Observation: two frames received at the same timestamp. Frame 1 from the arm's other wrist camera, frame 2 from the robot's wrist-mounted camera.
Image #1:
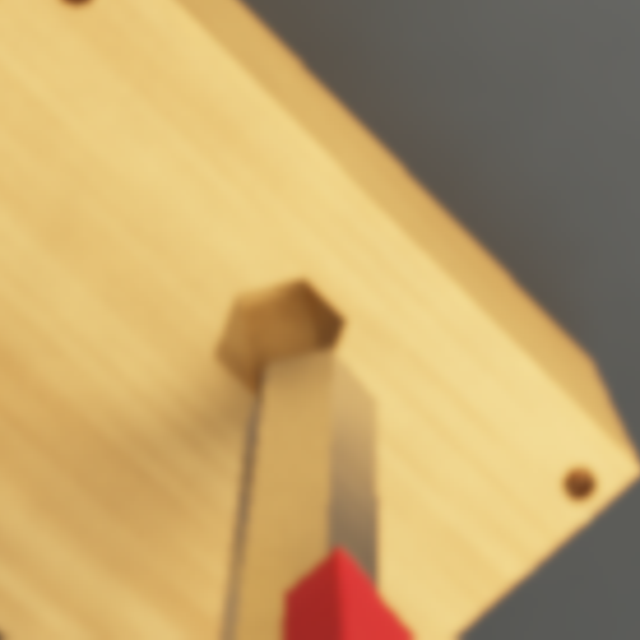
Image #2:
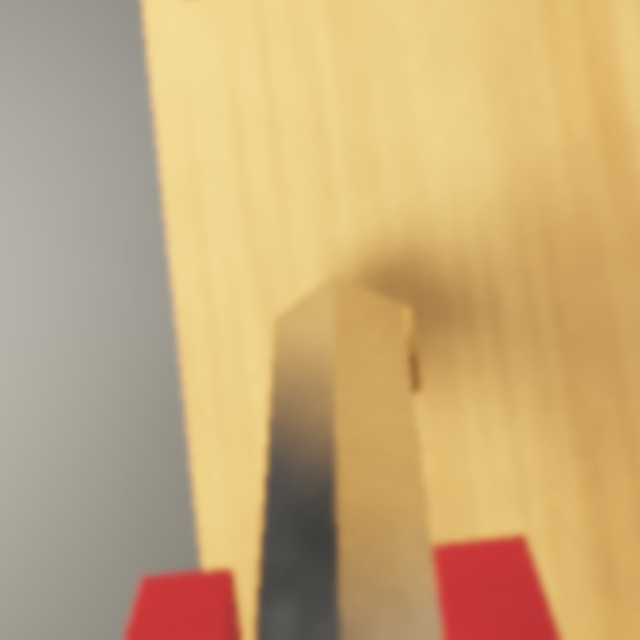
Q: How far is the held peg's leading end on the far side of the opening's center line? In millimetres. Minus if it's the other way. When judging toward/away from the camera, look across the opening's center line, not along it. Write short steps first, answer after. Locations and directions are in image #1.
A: Image #1: leading end at (312, 410), opening at (280, 338)
Image #2: leading end at (342, 344), opening at (350, 356)
Let g be the gap along the axis, d the offset away from image #1's camera, and s the offset to the right in image #1
s ≈ 1.7 mm
In image #1 it looks 7.4 mm out along the axis: 0.59 g + 0.81 d - 0.01 s = 7.4
In image #2 it looks -1.0 mm out along the axis: 0.22 g - 0.94 d - 0.27 s = -1.0
Solving: g = 8.9 mm, d = 2.7 mm
So: 2.7
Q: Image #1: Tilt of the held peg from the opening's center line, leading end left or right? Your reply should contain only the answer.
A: Right
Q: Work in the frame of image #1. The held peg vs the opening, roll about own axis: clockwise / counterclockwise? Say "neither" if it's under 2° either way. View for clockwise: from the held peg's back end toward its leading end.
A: neither
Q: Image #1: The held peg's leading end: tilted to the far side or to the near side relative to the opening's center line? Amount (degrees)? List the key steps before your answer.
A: Leading end at (312, 410)
20 mm back along its center line: (305, 521)
If it were straight, that would be at (342, 556)
The difference has a component of 39.0 px to the near side
At about 9.28 px/mm, that's 39.0 / 9.28 = 4.2 mm
Its back end leans asin(4.2 / 20) = 12° that way, so its leading end points to the far side
So: 12° to the far side
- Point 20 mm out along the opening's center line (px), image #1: (306, 468)
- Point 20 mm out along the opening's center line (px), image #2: (345, 411)
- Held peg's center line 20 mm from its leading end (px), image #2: (346, 464)
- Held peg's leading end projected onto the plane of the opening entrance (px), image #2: (345, 324)
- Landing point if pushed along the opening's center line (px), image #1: (300, 355)
